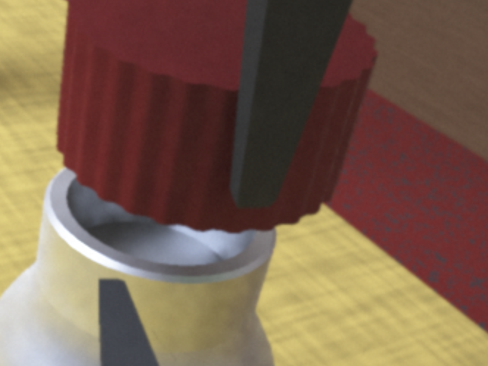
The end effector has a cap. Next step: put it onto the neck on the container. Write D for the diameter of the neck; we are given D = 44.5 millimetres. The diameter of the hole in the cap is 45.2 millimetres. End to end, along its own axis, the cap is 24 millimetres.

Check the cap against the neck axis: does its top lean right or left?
Left
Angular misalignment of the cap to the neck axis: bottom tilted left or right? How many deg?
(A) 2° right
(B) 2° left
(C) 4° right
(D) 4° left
A
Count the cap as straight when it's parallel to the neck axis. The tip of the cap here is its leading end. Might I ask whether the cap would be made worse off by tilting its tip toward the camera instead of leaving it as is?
No
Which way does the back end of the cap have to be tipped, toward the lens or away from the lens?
Away from the lens
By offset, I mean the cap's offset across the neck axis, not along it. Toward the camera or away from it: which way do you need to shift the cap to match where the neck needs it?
Away
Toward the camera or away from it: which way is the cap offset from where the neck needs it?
Toward
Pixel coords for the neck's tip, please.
(161, 207)
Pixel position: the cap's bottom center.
(195, 149)
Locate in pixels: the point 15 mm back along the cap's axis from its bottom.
(211, 71)
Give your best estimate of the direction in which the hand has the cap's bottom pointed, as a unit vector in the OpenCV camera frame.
[-0.09, 0.81, 0.57]
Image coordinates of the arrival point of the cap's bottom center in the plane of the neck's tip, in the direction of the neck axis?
(177, 227)
